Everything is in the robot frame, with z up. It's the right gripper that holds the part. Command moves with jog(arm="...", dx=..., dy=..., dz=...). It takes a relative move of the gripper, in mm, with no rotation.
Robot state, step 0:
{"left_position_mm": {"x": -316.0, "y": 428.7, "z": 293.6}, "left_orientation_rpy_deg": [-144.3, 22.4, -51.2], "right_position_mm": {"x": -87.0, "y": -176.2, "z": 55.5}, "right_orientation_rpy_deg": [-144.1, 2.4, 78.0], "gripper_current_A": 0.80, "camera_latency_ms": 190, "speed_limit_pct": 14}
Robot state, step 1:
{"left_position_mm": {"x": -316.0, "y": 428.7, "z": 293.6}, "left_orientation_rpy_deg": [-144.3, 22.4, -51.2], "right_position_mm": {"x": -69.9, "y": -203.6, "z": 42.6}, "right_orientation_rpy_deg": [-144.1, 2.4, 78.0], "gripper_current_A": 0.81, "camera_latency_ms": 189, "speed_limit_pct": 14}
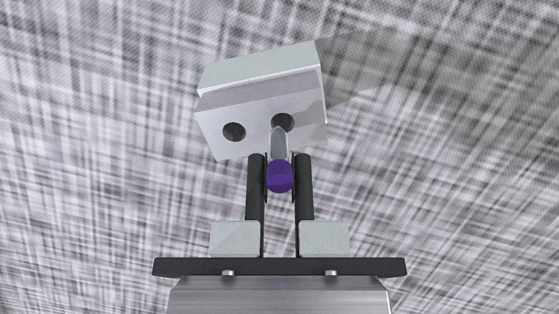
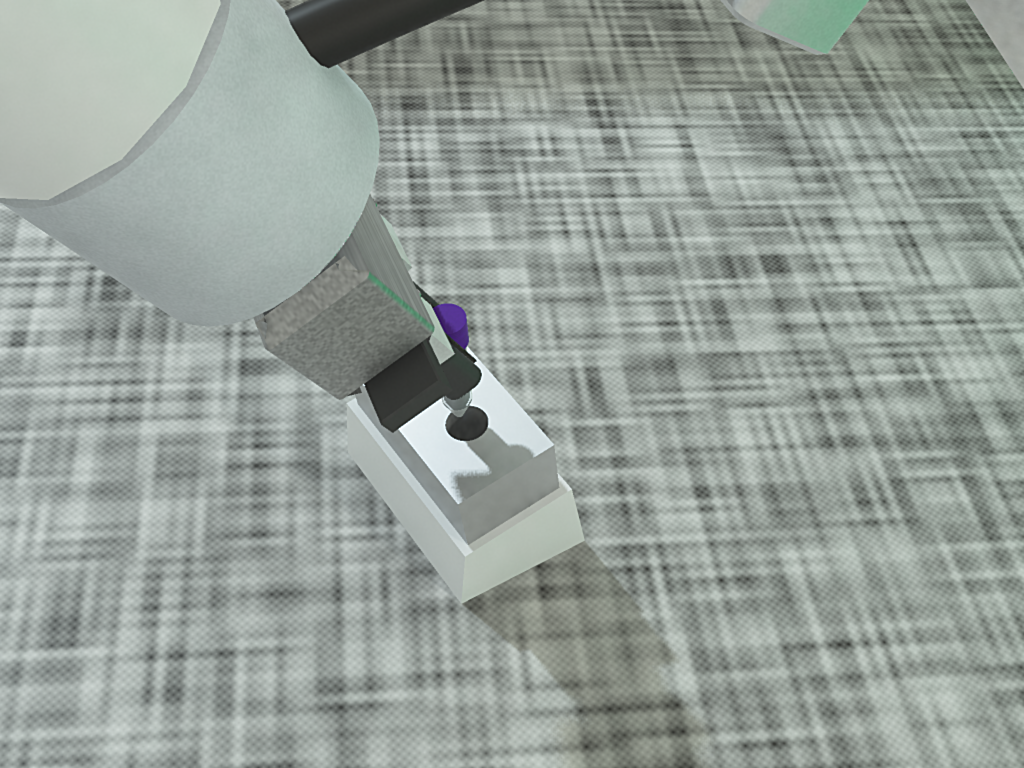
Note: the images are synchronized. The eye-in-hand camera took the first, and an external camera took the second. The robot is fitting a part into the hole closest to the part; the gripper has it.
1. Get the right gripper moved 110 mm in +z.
jog(arm="right", dx=0.0, dy=0.0, dz=110.0)
